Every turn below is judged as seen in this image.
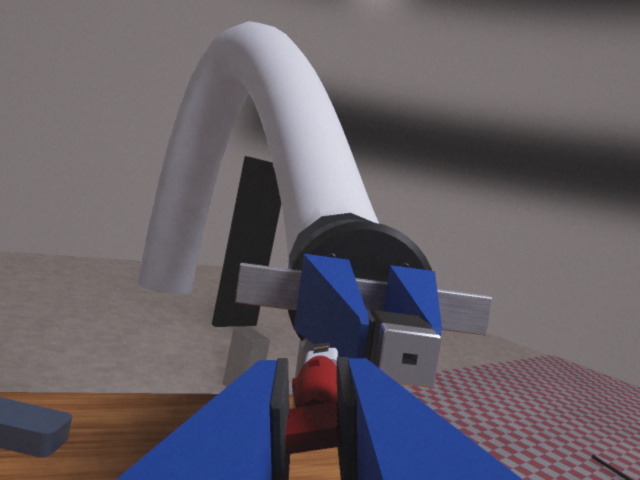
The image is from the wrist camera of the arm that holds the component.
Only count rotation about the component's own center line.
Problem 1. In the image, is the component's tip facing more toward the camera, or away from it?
away
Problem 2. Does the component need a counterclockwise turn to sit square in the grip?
no
